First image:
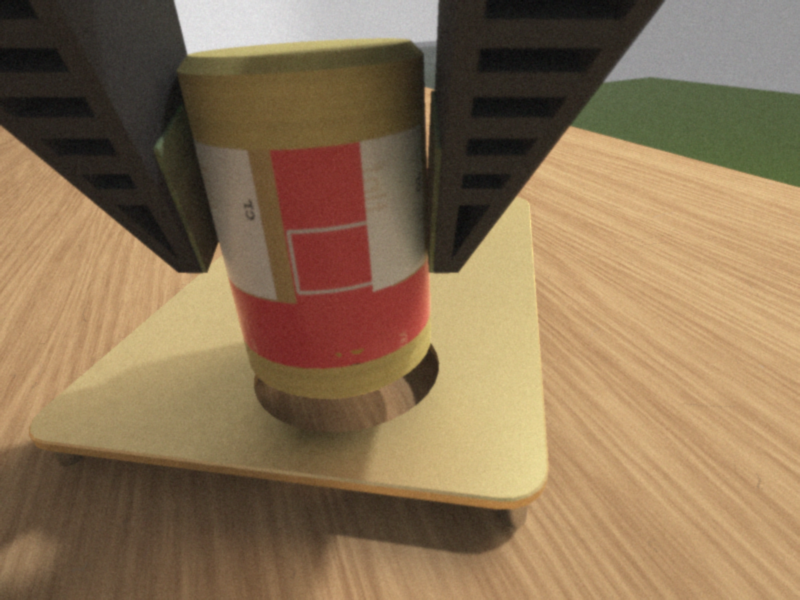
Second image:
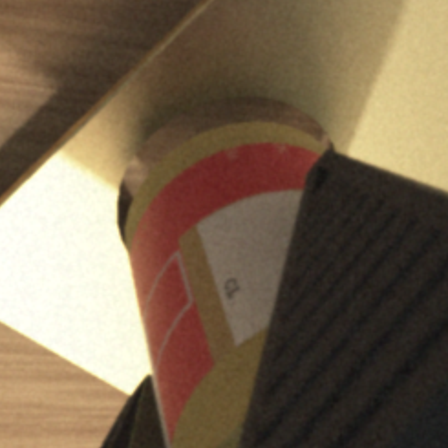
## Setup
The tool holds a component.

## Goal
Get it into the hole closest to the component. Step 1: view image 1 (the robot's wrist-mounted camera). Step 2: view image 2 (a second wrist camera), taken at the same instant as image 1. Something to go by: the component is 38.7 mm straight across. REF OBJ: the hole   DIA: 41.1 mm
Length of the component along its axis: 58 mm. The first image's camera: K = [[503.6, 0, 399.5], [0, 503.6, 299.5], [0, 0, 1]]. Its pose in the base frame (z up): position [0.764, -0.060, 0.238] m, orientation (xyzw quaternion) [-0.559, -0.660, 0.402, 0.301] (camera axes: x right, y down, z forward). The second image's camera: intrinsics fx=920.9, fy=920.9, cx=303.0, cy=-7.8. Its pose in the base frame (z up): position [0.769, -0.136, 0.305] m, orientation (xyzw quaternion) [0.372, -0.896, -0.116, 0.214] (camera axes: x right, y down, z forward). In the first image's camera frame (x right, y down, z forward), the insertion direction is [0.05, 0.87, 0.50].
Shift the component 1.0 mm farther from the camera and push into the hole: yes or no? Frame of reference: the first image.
Yes. It's already straight, so go ahead.
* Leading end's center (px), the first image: (341, 345)
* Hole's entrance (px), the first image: (347, 365)
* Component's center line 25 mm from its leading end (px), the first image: (327, 238)
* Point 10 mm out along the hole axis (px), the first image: (342, 328)
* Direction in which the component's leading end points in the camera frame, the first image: [0.05, 0.87, 0.50]
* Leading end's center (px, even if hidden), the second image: (237, 215)
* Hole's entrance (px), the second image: (232, 199)
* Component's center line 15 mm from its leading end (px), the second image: (259, 270)
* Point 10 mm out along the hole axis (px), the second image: (245, 232)
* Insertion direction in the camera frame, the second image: [-0.30, -0.37, 0.88]
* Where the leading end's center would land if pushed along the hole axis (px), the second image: (228, 194)
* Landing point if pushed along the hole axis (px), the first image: (344, 368)
